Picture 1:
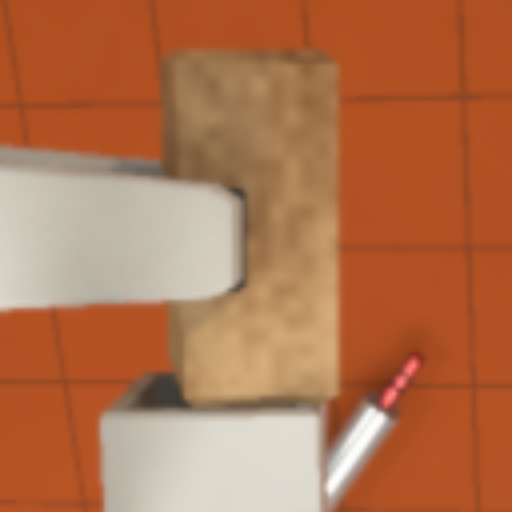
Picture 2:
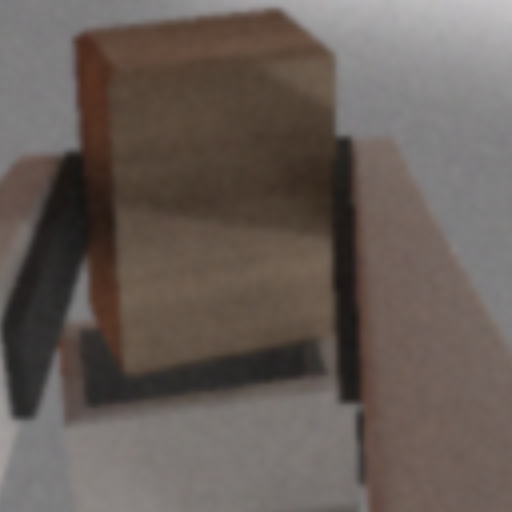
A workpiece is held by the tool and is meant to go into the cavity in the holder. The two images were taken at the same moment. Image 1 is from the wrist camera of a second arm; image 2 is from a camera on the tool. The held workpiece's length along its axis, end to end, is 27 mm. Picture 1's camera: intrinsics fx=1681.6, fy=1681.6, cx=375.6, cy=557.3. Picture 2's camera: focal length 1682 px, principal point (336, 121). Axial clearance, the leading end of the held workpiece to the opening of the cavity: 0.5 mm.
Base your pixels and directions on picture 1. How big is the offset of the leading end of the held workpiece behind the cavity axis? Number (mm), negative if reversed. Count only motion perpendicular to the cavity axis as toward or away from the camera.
-1.6
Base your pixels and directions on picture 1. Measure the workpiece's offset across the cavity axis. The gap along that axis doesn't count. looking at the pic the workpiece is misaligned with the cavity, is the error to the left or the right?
to the right
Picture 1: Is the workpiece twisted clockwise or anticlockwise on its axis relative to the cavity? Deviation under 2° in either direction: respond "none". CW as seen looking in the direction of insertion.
anticlockwise
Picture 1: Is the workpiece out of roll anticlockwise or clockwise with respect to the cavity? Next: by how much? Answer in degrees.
anticlockwise, 10°
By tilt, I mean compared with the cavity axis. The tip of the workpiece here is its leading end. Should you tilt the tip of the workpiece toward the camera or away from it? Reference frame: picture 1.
toward
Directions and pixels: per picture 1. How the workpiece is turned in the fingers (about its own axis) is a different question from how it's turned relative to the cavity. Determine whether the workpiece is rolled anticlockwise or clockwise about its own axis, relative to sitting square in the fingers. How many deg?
anticlockwise, 21°
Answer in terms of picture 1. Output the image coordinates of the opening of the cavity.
(221, 390)
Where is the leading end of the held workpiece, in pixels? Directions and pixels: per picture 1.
(248, 385)
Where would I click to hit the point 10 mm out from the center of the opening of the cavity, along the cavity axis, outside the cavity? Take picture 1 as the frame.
(218, 269)
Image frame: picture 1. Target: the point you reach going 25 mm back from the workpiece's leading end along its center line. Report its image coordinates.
(243, 73)
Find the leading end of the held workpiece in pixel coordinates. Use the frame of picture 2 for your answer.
(211, 330)
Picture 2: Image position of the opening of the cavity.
(199, 351)
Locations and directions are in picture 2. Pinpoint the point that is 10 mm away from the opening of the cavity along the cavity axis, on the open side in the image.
(190, 246)
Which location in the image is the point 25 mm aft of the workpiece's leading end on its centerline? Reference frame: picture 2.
(202, 56)
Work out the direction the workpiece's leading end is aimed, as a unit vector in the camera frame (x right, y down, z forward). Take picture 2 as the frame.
[0.00, 0.93, 0.36]
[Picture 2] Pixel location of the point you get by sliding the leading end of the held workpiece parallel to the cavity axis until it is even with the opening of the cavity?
(212, 335)
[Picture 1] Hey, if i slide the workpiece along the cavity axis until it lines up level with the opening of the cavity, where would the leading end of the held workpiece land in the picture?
(248, 392)
